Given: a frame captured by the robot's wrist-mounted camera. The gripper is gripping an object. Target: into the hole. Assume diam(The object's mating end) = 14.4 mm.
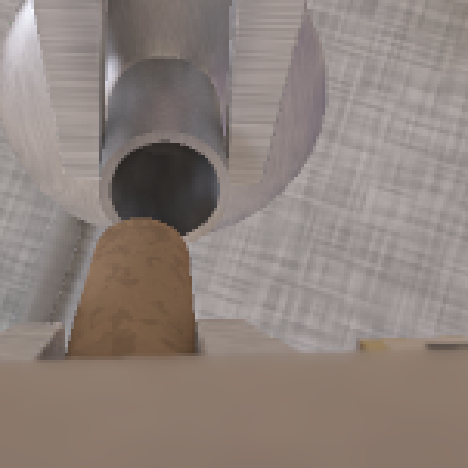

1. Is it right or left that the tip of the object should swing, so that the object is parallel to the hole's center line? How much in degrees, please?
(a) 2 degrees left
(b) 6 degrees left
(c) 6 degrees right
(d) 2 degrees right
a

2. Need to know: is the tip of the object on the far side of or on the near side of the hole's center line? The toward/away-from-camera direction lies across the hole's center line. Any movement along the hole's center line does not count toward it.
Far side
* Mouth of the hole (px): (164, 191)
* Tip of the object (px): (141, 259)
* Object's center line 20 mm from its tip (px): (132, 353)
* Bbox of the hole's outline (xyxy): [109, 141, 219, 238]
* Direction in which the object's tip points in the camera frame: [0.01, -0.47, 0.88]
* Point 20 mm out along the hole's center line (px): (166, 270)
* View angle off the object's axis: 33 degrees
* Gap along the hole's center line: 9.0 mm
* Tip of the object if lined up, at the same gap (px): (165, 224)
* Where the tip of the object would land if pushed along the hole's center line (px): (142, 225)
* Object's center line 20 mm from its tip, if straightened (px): (139, 352)
